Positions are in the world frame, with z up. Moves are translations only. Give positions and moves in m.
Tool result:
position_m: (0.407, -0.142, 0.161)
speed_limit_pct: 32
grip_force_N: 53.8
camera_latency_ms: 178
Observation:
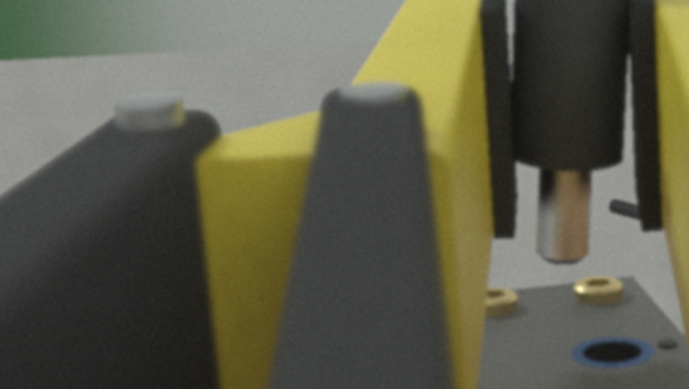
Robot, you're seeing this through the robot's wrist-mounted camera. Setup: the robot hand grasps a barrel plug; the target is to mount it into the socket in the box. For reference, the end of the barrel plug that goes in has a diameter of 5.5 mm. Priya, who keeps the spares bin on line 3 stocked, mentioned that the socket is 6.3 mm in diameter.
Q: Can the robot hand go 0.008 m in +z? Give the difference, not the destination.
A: (0.000, 0.000, 0.008)
